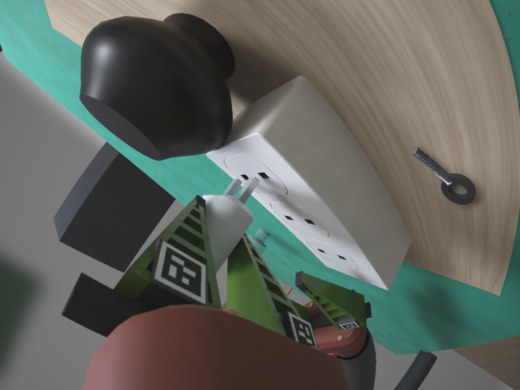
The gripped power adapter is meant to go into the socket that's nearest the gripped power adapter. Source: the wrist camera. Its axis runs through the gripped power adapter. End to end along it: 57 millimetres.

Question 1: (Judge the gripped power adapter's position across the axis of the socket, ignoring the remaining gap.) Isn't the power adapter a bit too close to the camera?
No
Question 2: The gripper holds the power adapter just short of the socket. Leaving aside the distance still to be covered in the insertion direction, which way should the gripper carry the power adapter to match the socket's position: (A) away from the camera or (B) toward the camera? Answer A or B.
B
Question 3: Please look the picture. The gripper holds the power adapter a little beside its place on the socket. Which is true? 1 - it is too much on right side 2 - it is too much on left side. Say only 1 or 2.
2
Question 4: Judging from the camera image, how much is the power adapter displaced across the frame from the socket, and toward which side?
3 mm toward the left
